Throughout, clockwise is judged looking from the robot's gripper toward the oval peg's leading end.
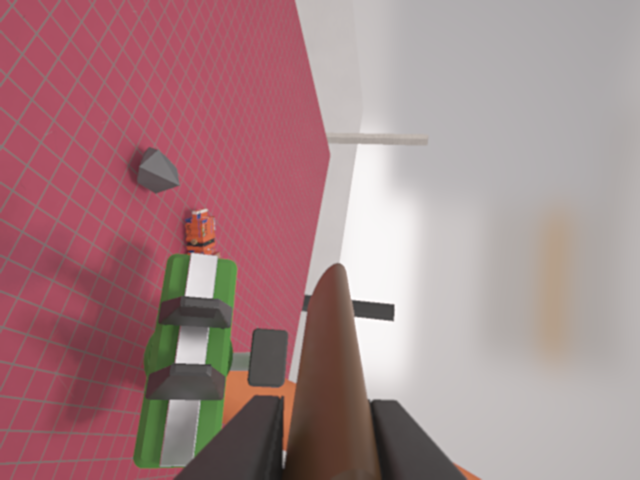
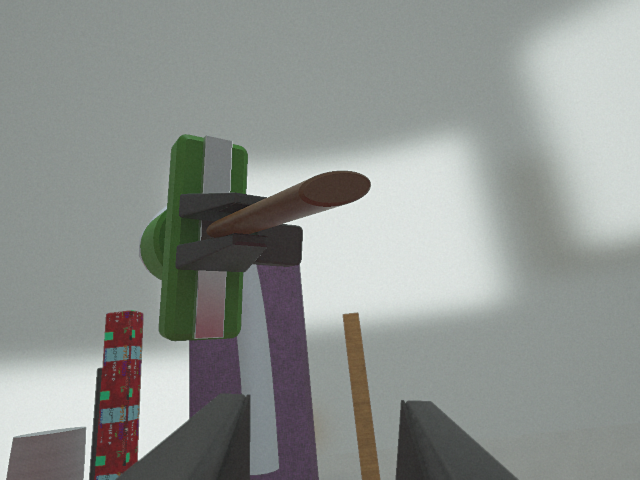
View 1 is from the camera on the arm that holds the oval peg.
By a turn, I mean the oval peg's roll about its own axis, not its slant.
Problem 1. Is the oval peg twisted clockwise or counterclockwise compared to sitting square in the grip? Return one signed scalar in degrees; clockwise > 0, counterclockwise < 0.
16.1

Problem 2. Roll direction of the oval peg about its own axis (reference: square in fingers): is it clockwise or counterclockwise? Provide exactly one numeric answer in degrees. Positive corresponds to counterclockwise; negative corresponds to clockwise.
-16.1

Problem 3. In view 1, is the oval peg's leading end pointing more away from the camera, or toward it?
away
